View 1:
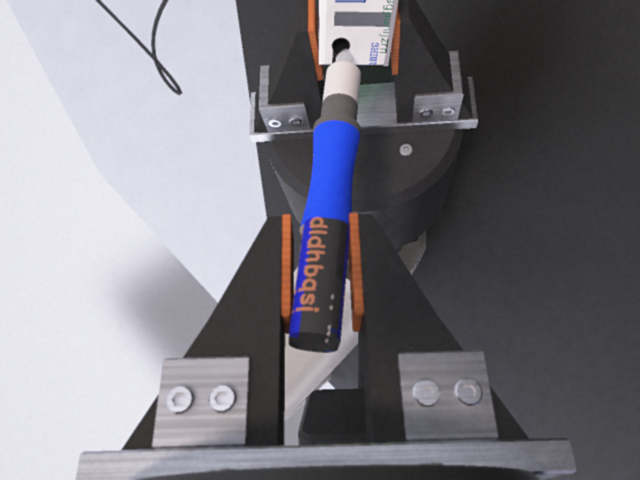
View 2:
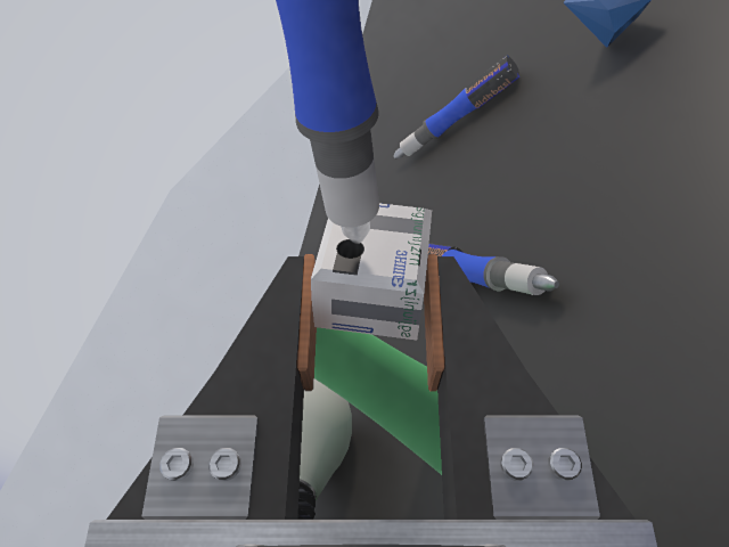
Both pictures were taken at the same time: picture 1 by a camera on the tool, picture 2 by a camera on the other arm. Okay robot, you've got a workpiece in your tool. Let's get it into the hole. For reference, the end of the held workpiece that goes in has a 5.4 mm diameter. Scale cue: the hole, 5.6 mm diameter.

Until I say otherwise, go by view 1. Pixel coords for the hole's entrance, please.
(340, 45)
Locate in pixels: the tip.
(346, 52)
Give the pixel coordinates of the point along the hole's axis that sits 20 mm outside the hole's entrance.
(343, 90)
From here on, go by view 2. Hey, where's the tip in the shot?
(357, 238)
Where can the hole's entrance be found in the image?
(350, 248)
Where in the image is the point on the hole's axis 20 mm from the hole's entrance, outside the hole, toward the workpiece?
(351, 165)
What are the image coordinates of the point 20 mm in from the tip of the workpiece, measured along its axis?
(344, 160)
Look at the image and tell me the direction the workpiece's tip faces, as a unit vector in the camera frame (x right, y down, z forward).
[0.09, 0.61, 0.78]
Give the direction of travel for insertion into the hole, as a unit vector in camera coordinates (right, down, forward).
[-0.04, 0.70, 0.72]
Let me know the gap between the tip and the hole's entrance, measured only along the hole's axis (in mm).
2.9
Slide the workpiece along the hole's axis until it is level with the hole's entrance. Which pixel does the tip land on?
(357, 249)
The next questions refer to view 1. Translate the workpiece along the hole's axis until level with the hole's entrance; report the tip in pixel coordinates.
(345, 45)
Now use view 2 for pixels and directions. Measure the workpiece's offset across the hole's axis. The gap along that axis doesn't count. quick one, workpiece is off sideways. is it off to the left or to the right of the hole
to the right
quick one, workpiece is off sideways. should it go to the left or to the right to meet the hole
to the left
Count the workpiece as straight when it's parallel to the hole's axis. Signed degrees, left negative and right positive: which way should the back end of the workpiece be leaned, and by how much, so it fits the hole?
+7°
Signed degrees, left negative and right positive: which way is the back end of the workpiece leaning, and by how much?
-7°
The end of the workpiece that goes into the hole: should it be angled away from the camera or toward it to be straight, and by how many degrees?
Toward the camera, 6°
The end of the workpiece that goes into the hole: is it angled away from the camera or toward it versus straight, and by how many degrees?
Away from the camera, 6°
